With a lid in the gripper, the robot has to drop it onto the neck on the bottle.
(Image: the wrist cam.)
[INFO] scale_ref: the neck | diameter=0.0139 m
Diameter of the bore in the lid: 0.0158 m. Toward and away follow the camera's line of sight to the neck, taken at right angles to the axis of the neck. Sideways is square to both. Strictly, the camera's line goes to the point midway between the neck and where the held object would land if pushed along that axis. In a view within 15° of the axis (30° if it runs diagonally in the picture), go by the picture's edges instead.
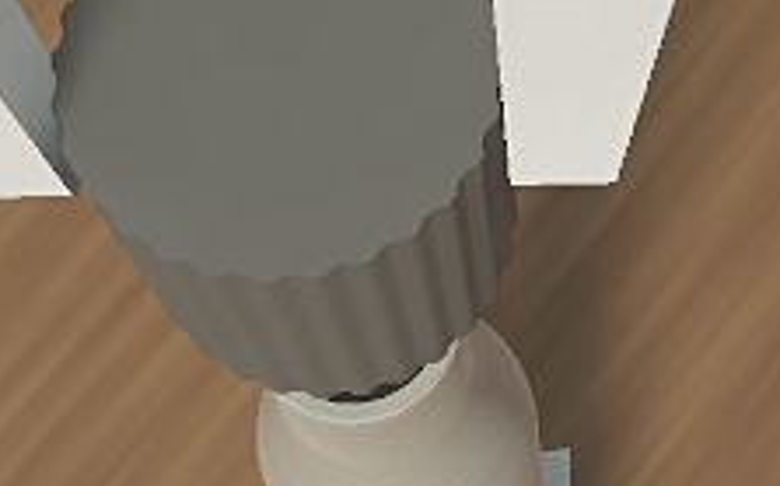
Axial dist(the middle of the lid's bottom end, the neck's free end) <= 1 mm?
No
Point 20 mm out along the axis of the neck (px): (319, 225)
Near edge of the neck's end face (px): (390, 415)
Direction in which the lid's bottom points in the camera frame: [-0.01, 0.35, 0.94]
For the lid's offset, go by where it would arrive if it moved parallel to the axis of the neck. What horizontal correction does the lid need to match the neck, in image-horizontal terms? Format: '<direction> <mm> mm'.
left 0.8 mm
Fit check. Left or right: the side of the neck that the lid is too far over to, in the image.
Right
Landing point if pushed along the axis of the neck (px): (367, 316)
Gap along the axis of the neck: 21.7 mm
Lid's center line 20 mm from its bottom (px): (286, 85)
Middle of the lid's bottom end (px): (331, 215)
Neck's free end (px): (354, 317)
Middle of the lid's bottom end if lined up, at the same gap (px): (315, 216)
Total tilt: 0.2°
